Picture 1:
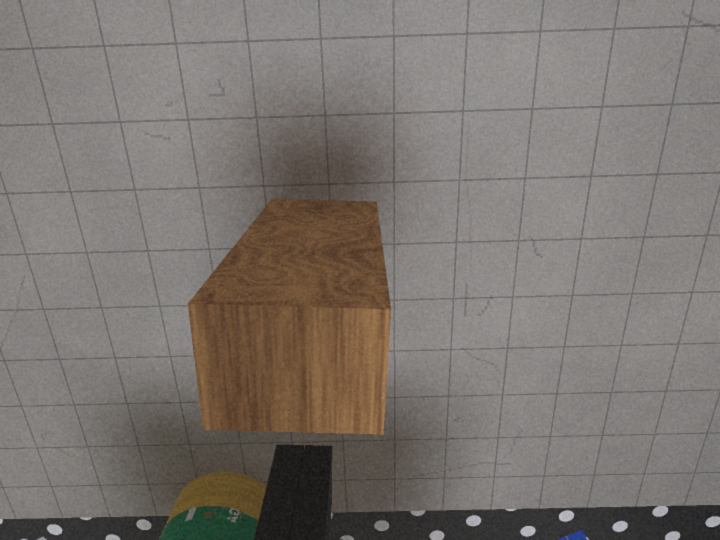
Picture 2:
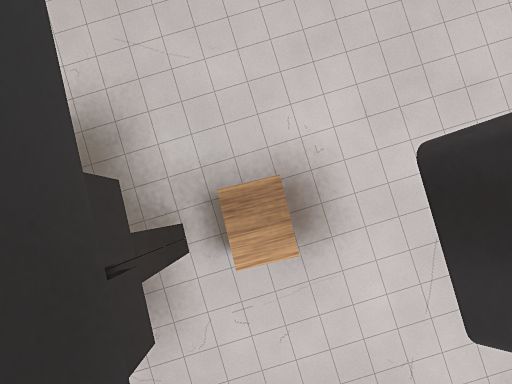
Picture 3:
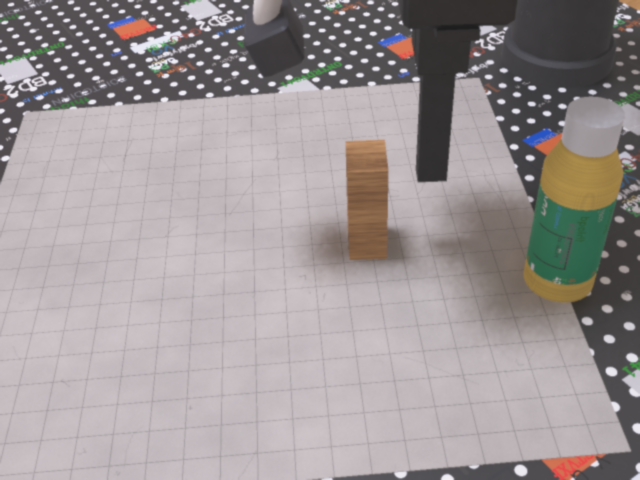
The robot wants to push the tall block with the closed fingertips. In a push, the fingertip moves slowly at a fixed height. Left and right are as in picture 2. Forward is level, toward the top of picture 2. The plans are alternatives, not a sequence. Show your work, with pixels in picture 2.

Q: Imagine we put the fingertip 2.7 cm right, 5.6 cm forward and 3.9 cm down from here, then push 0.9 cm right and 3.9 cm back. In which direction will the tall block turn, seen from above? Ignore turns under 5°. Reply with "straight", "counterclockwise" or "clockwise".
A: Center of mass: [257, 220]
Path: [236, 125] to [254, 201]
Looking along the push, its line passes 0.1 cm left of the center of mass.
That leaves almost no lever to turn it.
Answer: straight

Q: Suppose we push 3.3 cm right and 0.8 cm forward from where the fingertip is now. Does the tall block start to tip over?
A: Center of mass: [257, 220]
Path: [165, 242] to [246, 223]
The push is 5.3 cm up, and the edge of the base is 1.2 cm past the center of mass.
Tipping takes table friction over about 0.2, and most tables have more.
Answer: Yes
